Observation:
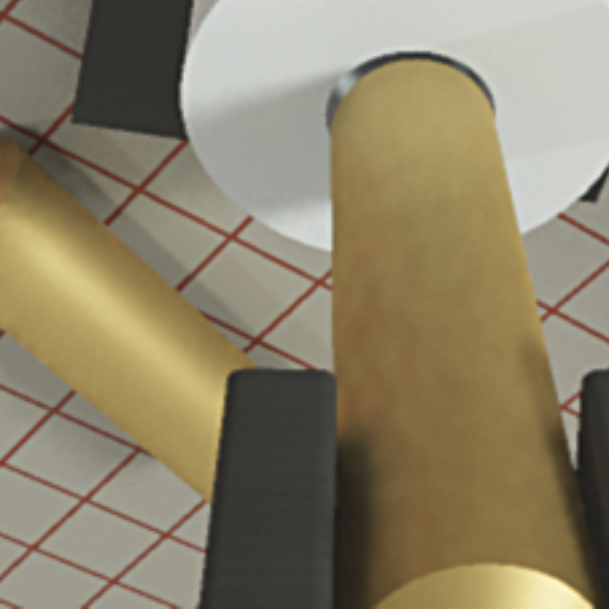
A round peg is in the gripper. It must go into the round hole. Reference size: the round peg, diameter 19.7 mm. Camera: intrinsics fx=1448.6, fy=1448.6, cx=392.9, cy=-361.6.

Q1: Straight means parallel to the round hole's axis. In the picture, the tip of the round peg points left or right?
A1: left
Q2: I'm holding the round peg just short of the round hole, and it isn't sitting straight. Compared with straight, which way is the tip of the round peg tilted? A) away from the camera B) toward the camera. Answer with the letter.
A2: A
